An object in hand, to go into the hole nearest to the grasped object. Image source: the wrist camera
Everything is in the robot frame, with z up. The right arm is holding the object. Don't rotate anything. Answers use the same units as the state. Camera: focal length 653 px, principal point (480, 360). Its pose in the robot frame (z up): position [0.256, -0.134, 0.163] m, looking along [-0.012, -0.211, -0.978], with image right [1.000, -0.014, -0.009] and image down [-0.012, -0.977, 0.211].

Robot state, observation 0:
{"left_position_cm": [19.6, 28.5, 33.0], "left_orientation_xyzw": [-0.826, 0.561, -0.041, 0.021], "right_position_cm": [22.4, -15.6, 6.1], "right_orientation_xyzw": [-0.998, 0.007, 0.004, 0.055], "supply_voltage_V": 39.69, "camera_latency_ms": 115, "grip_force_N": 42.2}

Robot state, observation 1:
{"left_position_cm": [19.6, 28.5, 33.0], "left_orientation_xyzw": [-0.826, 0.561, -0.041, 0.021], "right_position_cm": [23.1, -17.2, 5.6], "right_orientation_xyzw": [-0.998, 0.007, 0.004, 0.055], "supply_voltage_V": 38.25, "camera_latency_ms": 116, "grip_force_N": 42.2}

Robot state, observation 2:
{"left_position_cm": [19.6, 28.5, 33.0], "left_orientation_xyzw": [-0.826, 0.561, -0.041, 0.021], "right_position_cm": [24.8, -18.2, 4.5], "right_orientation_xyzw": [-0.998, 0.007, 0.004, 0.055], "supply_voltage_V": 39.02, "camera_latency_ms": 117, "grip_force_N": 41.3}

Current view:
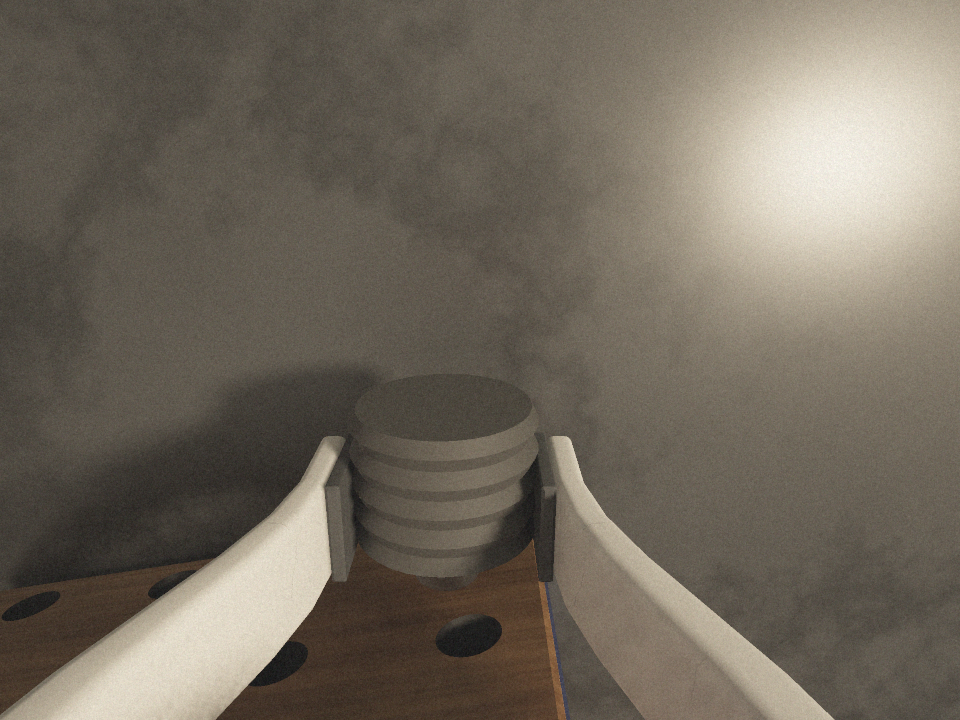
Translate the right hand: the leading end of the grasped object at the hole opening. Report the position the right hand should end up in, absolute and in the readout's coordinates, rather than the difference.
[25.2, -19.3, 4.9]
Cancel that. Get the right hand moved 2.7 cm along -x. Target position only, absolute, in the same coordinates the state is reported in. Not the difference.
[22.1, -18.2, 4.5]
